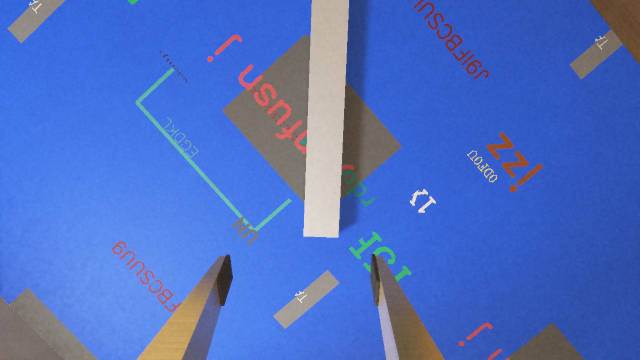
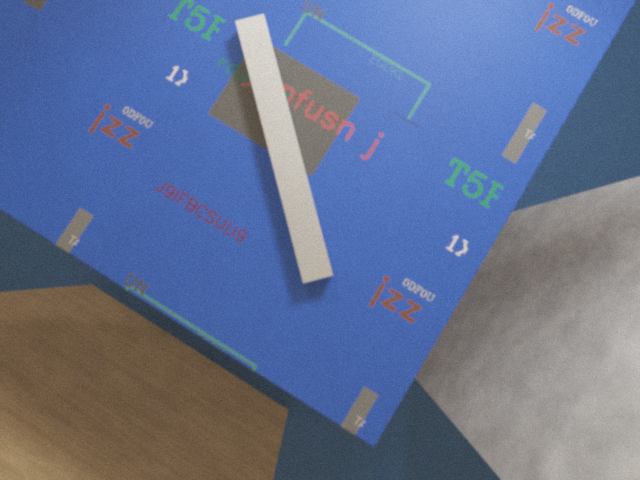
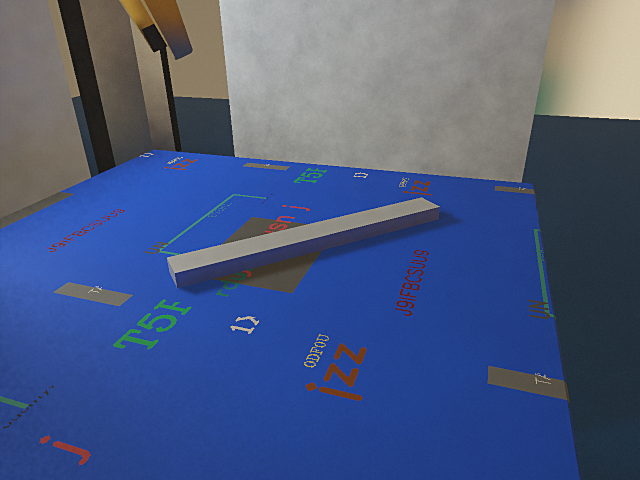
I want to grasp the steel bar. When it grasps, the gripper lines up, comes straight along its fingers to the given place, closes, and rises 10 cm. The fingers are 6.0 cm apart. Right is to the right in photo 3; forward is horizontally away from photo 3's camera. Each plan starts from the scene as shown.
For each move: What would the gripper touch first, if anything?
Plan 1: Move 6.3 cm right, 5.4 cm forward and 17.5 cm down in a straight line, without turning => The steel bar
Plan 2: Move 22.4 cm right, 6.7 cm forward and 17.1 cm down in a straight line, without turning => The steel bar
